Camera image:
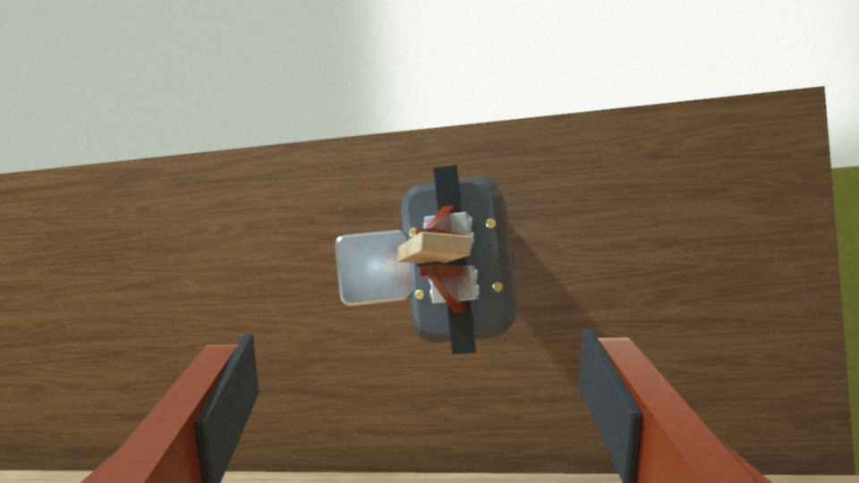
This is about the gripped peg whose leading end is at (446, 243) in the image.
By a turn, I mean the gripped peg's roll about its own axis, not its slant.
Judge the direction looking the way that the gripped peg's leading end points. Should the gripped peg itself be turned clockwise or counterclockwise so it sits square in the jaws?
Clockwise
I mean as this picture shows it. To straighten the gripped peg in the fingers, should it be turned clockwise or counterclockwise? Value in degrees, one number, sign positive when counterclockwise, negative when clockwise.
10
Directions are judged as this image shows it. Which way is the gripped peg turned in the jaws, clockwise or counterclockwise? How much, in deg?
10° clockwise
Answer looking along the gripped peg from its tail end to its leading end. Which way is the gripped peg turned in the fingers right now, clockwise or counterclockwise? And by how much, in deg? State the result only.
10° counterclockwise
